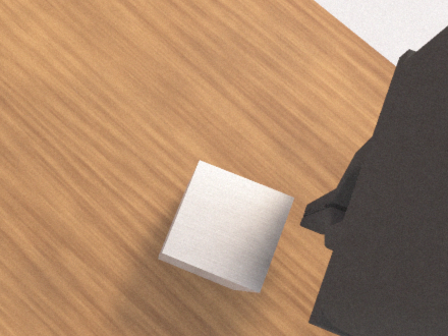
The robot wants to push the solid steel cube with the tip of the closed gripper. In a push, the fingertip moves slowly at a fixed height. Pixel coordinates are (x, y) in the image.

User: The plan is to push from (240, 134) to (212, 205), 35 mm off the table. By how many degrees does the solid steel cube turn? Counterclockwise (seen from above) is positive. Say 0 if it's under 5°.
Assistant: 9
